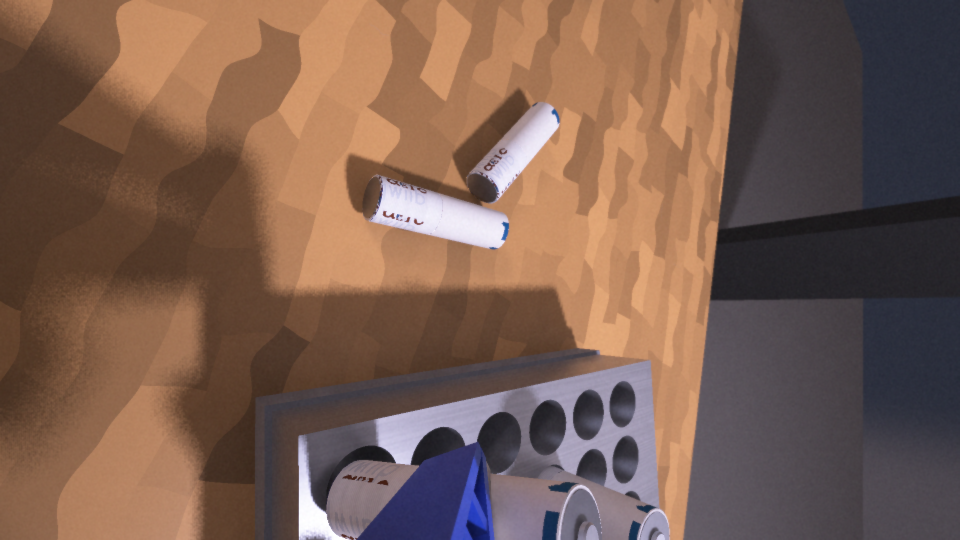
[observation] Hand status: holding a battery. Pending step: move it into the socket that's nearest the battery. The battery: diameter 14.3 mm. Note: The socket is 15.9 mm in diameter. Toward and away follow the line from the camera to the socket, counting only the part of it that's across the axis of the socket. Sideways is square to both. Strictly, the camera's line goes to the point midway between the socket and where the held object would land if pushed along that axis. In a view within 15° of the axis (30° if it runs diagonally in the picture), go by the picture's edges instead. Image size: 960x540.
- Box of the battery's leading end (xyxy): [324, 459, 383, 538]
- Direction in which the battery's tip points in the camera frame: [-0.79, 0.19, 0.58]
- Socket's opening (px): (364, 484)
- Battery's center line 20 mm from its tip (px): (425, 511)

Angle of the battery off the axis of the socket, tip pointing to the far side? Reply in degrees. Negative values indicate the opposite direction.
-4.9

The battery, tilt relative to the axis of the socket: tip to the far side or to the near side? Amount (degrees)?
4.9° to the near side
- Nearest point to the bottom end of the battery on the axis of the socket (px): (367, 487)
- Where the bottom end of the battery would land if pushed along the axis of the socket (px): (352, 494)

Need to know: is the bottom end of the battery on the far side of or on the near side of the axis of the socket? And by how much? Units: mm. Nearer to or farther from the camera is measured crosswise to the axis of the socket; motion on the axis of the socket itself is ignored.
1 mm to the near side

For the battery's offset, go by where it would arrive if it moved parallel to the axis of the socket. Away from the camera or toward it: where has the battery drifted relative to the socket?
Toward it
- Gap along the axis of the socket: 2 mm

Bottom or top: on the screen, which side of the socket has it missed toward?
bottom

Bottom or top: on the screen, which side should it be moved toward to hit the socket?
top
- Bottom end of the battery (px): (355, 497)
